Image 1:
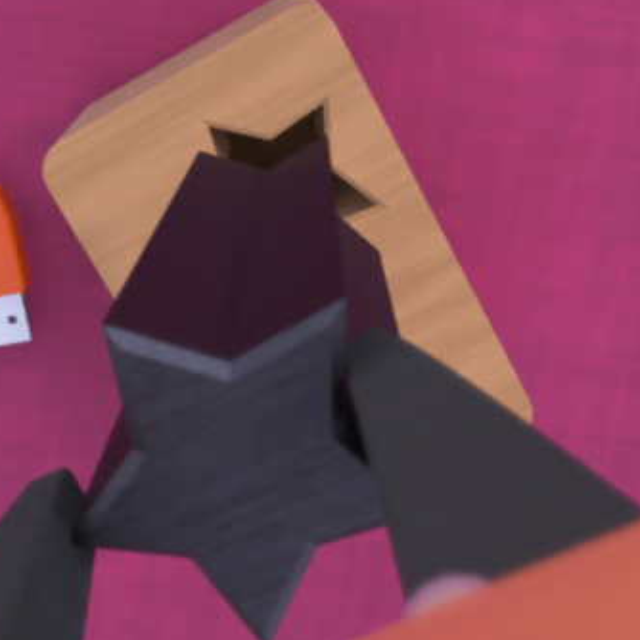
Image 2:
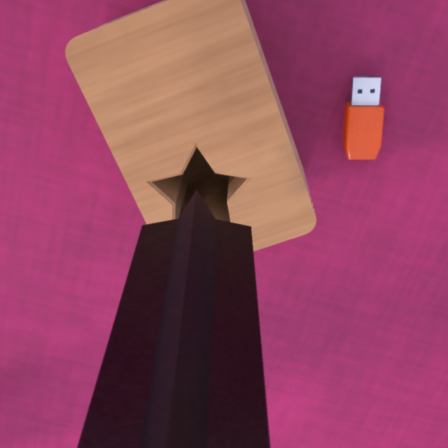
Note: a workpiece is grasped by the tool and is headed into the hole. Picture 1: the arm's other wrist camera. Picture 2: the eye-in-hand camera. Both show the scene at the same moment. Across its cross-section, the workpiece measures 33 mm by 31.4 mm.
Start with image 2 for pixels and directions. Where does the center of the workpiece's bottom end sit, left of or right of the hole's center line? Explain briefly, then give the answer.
Tip at x=197, y=239, hole at x=200, y=195
Gap along the axis ≈ 34.0 mm
Pushed straight in, it lands at x=204, y=198
Its miss has a component of 4.8 px right
Scale that way ≈ 2.76 px/mm
Offset = 4.8 / 2.76 = 1.7 mm
So: Right
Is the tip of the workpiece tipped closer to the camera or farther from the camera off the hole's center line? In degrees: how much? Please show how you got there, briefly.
If it were straight, the workpiece would be seen about 27° from end-on
It's seen about 28° from end-on
Its tail end leans 28 - 27 = 1° farther from the camera, so its tip points closer to the camera
So: Closer, 1°
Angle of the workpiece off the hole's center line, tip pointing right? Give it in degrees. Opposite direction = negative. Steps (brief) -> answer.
Tip at x=197, y=239
50 mm back along its center line: x=187, y=340
If it were straight, that would be at x=180, y=335
The difference has a component of 8.5 px right
At about 4.34 px/mm, that's 8.5 / 4.34 = 2.0 mm
Its tail end leans asin(2.0 / 50) = 2° that way, so its tip points left
So: -2
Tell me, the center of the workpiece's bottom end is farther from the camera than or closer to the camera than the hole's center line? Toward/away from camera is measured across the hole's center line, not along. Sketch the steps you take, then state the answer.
Tip at x=197, y=239, hole at x=200, y=195
Gap along the axis ≈ 34.0 mm
Pushed straight in, it lands at x=204, y=198
Its miss has a component of 1.6 px farther from the camera
Scale that way ≈ 2.54 px/mm
Offset = 1.6 / 2.54 = 0.6 mm
So: Farther
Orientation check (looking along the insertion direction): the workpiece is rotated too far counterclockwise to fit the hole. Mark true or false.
False
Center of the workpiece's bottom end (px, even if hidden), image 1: x=273, y=228
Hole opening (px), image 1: x=280, y=194
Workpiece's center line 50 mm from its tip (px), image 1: x=264, y=300
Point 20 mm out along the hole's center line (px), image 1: x=282, y=215
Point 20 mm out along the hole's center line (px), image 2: x=195, y=218
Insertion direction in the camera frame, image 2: [-0.02, -0.41, 0.91]
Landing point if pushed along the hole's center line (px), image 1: x=270, y=190
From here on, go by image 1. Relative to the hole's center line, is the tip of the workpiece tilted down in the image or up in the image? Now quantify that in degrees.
Down, 1°
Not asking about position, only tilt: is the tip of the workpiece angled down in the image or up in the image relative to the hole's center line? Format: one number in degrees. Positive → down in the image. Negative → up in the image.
1
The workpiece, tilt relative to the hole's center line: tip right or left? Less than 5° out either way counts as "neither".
neither
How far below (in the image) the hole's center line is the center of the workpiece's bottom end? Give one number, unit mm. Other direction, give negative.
-0.7
